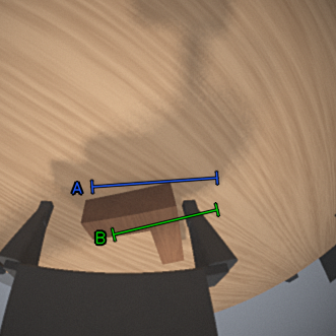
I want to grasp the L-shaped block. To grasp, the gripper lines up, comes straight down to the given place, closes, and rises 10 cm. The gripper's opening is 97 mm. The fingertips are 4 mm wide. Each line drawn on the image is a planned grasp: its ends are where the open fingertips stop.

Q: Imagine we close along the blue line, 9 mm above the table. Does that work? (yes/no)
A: no
